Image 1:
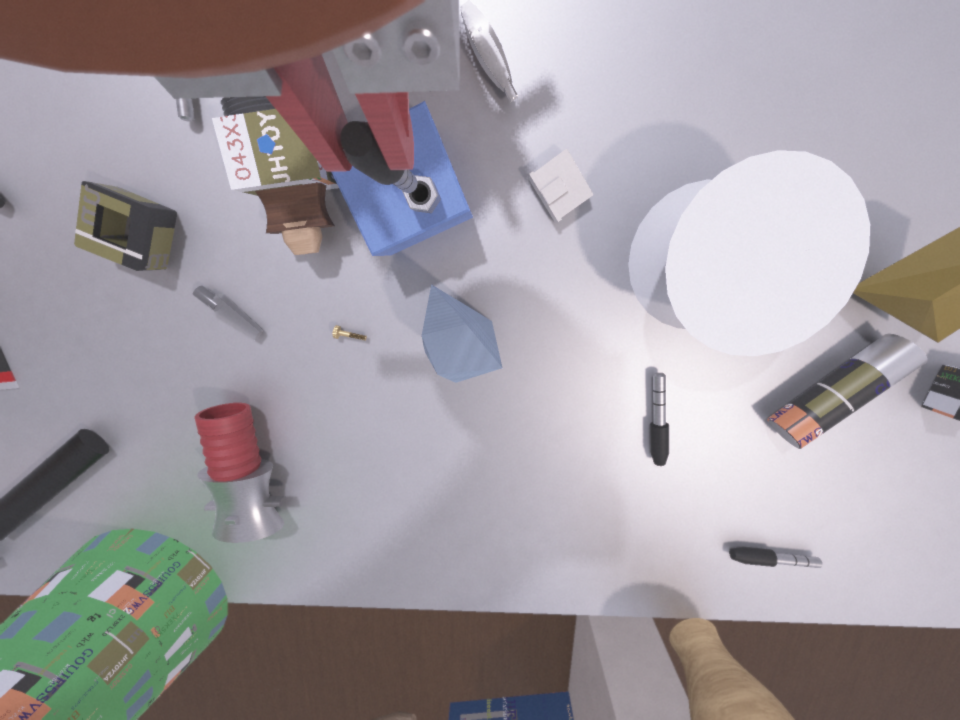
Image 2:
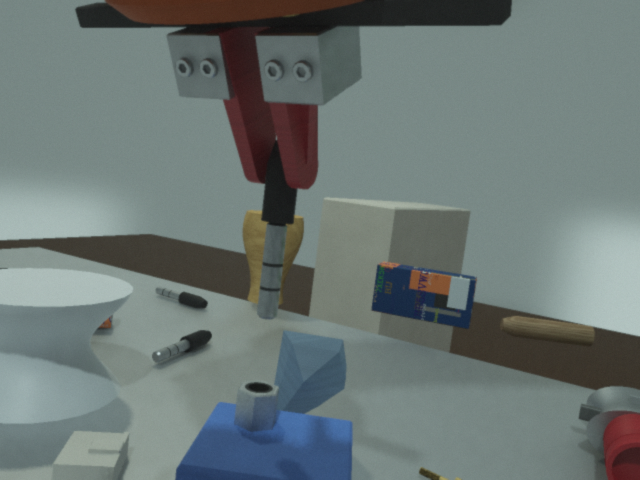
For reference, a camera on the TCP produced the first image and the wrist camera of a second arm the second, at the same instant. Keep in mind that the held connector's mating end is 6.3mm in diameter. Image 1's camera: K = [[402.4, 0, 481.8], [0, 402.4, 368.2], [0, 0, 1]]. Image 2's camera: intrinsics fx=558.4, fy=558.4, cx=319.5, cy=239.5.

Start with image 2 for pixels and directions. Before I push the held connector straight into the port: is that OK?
Yes. It's lined up and straight, so guide it straight in.
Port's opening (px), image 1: [419, 192]
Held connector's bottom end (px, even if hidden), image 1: [408, 183]
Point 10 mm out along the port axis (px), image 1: [415, 189]
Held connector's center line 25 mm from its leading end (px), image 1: [390, 168]
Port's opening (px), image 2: [258, 387]
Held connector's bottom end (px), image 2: [266, 317]
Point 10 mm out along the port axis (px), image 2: [262, 357]
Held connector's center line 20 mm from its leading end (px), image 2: [273, 254]
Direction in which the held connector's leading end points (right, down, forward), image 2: [-0.12, 0.99, 0.11]
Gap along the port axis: 22.8 mm
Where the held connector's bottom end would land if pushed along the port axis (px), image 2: [258, 387]
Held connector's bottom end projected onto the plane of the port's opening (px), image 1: [419, 192]
